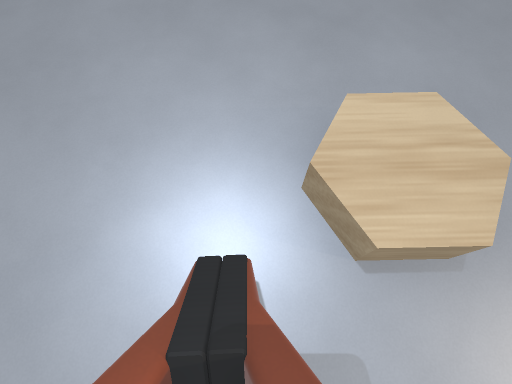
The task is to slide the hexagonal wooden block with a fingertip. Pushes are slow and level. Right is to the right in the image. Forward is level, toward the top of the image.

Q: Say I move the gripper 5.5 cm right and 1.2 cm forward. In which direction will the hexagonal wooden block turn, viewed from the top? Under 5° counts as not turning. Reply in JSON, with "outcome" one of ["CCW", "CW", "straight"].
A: {"outcome": "CCW"}

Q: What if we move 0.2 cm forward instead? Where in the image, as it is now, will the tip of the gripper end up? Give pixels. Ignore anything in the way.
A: (224, 269)
